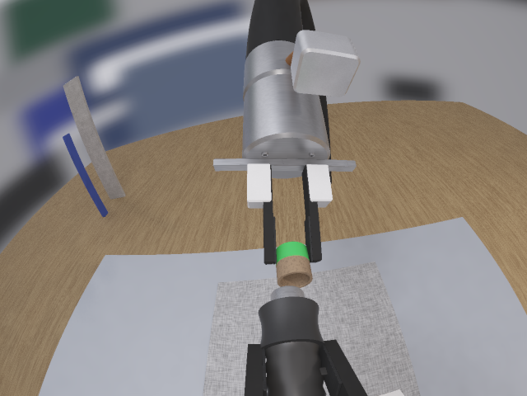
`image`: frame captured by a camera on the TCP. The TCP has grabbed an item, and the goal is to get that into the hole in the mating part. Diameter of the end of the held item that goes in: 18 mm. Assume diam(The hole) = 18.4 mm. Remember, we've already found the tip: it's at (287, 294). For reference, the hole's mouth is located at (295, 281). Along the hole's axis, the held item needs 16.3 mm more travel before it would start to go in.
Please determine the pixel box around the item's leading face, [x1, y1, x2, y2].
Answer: [271, 285, 303, 303]
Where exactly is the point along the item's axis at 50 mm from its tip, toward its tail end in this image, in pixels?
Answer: (295, 387)
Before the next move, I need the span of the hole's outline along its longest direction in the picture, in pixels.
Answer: 29 px
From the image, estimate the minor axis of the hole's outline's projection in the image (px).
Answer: 14 px
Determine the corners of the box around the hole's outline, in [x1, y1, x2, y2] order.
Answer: [280, 273, 309, 287]
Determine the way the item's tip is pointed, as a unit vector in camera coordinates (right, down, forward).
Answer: [-0.01, -0.54, 0.84]
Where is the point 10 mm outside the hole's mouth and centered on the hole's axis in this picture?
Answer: (296, 295)
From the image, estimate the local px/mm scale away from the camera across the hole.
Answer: 0.8
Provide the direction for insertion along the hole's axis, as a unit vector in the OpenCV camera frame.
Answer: [-0.04, -0.64, 0.77]
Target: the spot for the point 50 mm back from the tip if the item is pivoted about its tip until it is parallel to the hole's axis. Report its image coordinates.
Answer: (296, 388)
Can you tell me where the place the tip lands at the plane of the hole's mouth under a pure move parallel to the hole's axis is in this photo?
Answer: (284, 269)
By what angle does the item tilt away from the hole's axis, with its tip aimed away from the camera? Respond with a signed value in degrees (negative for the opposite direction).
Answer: 7
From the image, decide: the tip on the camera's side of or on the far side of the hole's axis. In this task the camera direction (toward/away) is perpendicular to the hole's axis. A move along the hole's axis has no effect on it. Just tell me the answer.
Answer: Camera's side
